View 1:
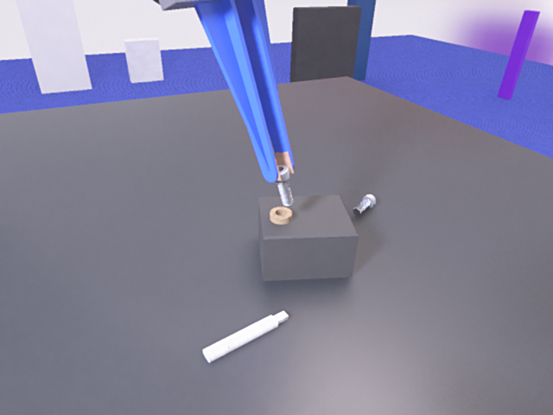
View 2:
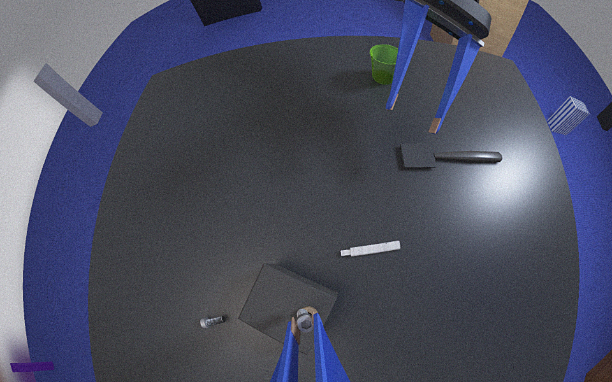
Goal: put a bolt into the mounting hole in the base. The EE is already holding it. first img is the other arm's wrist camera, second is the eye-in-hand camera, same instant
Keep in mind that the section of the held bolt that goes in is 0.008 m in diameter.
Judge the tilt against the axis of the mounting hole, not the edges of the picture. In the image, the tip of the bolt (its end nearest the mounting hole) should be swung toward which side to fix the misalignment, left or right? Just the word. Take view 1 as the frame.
left
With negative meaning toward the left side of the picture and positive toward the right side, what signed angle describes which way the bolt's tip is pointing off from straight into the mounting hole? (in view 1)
+14°
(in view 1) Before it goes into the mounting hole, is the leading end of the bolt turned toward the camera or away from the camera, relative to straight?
away
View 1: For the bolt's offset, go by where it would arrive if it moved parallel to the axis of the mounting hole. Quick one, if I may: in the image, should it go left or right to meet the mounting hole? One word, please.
left
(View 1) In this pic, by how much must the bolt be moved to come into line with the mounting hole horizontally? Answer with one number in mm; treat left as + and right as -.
+4.8 mm
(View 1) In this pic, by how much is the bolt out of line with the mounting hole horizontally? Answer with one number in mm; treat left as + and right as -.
-4.8 mm
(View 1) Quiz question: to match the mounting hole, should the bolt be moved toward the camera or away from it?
Away from it
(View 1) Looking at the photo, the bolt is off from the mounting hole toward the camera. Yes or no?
Yes
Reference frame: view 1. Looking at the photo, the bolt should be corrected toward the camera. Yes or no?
No
